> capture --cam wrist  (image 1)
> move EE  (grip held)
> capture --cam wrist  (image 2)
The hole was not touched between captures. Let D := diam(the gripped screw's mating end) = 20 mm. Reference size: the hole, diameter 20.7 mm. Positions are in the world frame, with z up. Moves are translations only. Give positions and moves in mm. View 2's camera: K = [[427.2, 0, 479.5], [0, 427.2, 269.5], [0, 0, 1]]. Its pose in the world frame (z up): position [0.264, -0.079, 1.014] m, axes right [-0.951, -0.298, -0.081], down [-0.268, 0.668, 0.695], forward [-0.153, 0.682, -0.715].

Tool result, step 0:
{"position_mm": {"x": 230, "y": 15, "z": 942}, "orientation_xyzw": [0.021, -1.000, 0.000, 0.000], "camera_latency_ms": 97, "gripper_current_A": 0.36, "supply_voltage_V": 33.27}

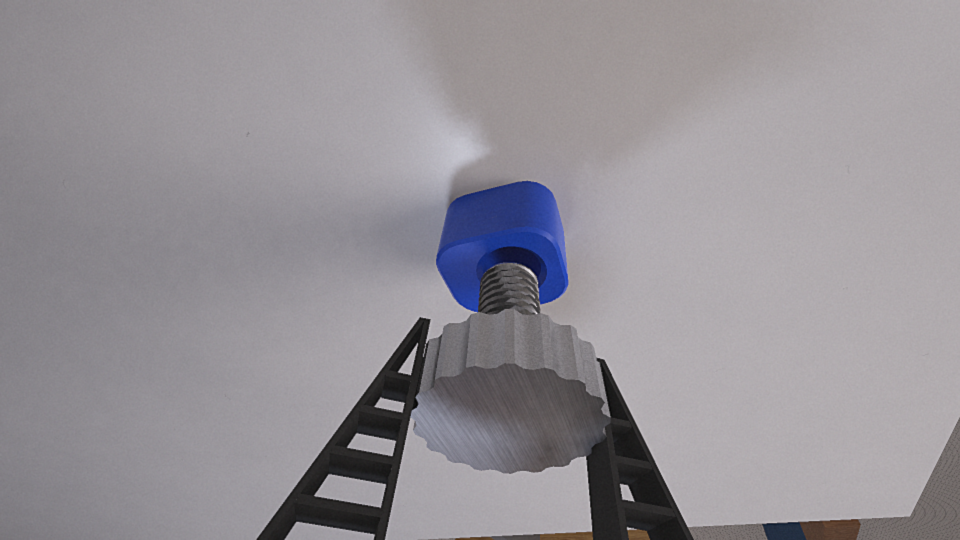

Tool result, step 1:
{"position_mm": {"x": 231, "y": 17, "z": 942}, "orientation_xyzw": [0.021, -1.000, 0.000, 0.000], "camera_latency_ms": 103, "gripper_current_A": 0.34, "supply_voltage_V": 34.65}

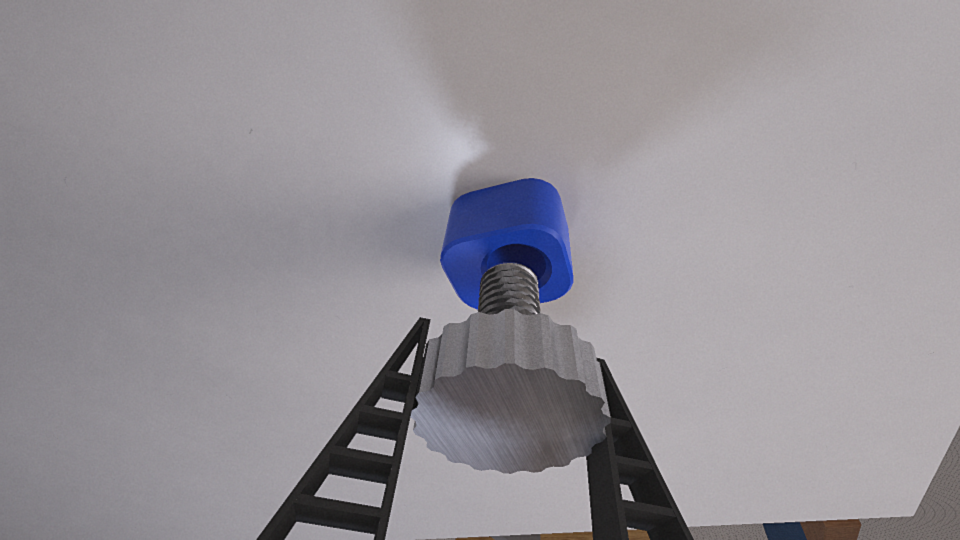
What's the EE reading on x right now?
231

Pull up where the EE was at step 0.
{"x": 230, "y": 15, "z": 942}

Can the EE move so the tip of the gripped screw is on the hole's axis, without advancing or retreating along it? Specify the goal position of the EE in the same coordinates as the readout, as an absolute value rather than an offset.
{"x": 229, "y": 16, "z": 942}

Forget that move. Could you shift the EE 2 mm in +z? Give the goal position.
{"x": 231, "y": 17, "z": 944}
